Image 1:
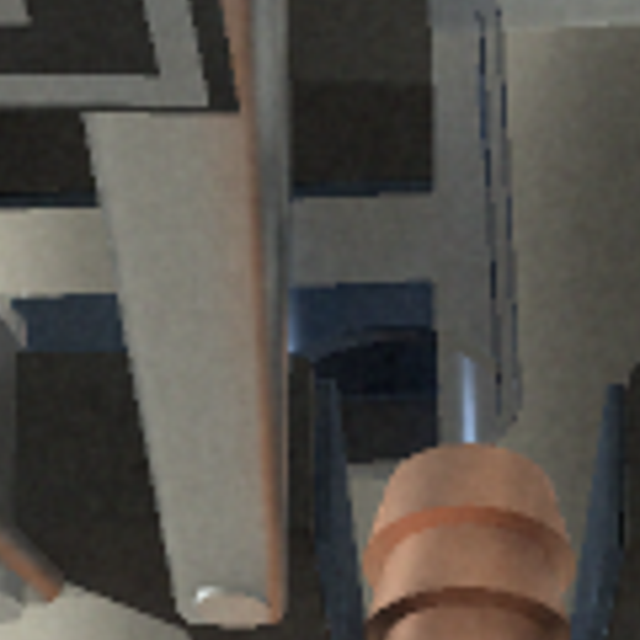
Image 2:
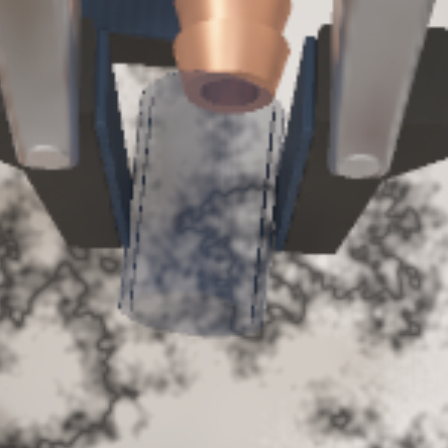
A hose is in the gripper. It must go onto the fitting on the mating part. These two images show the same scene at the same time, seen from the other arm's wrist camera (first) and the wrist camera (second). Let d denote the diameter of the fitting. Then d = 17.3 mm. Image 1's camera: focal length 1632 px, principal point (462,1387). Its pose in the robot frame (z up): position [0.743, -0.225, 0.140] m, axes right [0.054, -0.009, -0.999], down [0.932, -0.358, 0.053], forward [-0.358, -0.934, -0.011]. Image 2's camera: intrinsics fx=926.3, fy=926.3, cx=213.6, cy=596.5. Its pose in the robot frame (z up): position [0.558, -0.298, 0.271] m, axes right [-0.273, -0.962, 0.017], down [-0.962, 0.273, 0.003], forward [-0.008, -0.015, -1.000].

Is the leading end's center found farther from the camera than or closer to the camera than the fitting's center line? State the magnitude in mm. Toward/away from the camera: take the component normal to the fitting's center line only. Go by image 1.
2 mm closer
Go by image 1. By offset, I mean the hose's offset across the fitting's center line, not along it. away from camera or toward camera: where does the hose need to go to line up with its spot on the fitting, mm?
away from camera, 2 mm
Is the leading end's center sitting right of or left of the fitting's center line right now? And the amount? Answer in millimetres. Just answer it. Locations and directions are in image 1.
6 mm left
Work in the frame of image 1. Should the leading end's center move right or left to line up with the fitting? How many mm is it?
6 mm right
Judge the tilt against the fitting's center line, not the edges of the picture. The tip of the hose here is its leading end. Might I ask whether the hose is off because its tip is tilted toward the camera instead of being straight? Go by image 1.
No
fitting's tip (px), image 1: (469,495)
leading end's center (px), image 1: (391,410)
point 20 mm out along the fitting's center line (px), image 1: (473,258)
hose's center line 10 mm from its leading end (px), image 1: (385,284)
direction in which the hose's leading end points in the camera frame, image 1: [0.05, 1.00, 0.02]
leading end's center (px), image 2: (213,110)
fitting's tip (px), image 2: (229,93)
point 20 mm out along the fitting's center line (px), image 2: (224,231)
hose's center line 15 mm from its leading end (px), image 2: (201,216)
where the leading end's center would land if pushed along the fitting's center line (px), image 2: (214,71)
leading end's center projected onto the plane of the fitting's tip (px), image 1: (390,476)
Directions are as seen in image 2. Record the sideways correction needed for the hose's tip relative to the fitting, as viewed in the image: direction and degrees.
Left, 3.9°
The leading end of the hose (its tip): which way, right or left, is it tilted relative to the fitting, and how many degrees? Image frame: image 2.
Right, 3.9°
